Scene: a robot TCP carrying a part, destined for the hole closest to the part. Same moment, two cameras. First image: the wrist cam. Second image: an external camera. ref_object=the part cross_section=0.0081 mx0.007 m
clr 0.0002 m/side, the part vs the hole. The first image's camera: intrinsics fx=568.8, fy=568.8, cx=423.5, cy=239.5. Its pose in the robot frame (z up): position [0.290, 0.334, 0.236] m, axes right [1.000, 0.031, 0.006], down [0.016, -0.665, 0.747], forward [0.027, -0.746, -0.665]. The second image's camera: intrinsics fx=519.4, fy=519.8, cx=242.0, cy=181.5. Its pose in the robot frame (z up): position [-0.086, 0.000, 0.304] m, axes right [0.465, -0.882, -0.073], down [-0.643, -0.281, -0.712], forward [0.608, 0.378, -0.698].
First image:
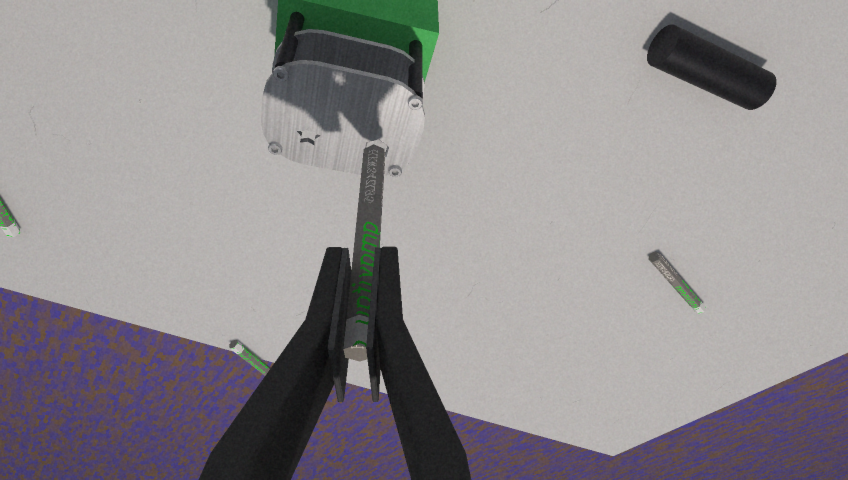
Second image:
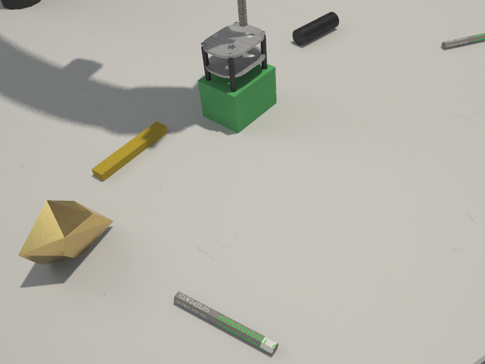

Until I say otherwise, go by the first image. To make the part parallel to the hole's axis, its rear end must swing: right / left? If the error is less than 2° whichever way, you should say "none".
none
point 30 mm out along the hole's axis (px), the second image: (247, 2)
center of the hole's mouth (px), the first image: (376, 149)
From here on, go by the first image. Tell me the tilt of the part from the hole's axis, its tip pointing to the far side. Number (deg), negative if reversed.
0
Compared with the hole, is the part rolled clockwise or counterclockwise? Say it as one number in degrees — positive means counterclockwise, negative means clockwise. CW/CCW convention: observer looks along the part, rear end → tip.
15
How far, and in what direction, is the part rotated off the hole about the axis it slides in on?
15 degrees counterclockwise
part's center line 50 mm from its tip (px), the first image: (365, 268)
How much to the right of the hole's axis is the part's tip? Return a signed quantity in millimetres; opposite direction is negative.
-1
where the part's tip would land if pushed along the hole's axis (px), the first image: (375, 136)
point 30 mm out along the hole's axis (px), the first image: (371, 209)
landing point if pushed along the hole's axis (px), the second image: (244, 34)
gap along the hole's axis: 9 mm
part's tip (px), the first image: (374, 153)
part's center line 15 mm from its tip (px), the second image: (242, 8)
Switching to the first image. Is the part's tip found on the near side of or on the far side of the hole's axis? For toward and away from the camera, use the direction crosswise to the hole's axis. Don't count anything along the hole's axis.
near side
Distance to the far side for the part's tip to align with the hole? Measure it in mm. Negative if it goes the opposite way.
6
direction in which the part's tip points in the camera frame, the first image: [-0.01, -0.75, 0.67]
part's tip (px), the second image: (243, 24)
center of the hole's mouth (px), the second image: (249, 35)
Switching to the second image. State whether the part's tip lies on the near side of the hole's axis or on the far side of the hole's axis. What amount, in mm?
far side, 3 mm
